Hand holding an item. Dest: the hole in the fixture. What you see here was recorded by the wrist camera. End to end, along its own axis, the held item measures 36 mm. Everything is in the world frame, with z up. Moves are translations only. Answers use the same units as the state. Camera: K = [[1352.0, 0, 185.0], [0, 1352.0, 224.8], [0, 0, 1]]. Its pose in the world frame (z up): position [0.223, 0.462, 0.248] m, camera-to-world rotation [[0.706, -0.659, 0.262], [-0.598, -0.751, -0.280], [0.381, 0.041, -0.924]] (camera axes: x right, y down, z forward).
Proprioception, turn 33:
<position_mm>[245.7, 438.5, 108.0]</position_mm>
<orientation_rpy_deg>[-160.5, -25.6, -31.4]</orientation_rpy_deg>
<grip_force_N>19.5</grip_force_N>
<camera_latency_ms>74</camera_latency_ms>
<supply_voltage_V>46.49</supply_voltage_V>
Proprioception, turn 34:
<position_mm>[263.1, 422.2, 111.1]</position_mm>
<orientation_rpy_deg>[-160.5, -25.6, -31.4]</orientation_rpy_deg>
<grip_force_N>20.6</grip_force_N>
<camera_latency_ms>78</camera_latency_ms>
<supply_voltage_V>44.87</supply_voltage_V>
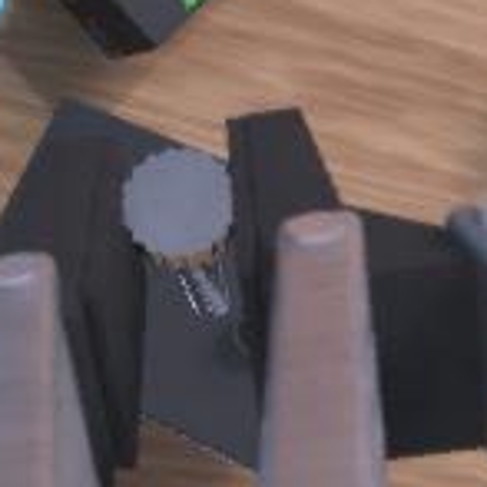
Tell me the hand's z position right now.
111.1
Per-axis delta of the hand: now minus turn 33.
[17.4, -16.3, 3.1]
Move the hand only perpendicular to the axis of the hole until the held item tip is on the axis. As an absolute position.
[264.2, 423.1, 110.7]
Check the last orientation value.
[-160.5, -25.6, -31.4]
